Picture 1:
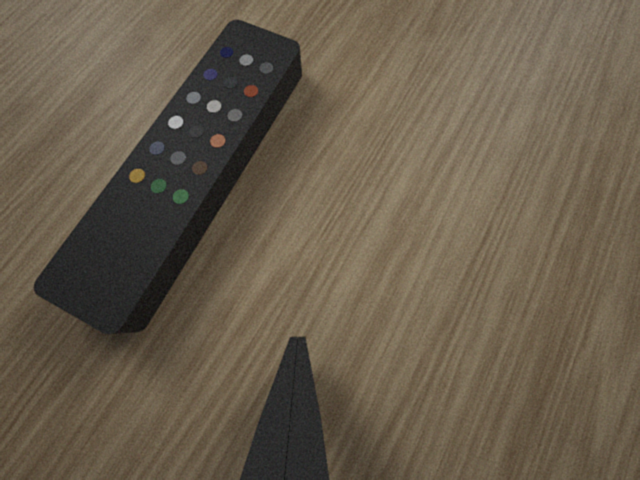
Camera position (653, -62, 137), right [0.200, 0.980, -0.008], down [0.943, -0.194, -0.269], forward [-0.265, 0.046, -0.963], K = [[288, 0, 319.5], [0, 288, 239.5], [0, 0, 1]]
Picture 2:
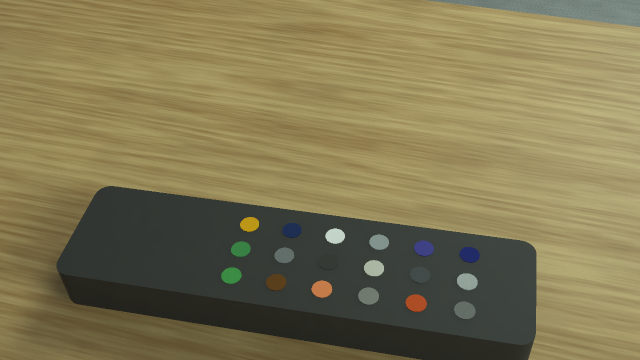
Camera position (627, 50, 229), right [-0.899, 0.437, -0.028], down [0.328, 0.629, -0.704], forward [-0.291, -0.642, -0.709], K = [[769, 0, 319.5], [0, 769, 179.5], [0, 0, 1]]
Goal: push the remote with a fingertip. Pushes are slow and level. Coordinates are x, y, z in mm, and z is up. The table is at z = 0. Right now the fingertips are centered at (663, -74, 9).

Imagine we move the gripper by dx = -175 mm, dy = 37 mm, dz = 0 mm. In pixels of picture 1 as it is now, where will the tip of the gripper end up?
(307, 24)

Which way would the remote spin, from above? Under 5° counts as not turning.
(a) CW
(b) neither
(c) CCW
b

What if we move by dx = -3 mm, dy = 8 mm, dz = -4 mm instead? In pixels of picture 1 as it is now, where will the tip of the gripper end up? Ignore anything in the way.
(316, 339)

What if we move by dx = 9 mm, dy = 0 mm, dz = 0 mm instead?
(302, 374)
